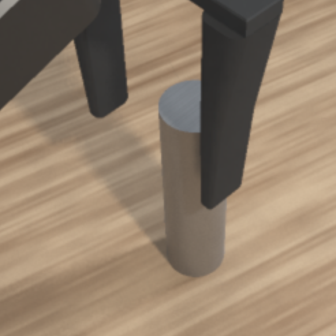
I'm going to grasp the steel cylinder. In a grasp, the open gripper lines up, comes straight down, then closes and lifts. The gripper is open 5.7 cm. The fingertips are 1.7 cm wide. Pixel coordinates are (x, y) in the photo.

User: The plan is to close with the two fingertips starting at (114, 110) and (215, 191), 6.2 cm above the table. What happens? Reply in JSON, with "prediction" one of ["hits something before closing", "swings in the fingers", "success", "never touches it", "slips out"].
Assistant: {"prediction": "success"}
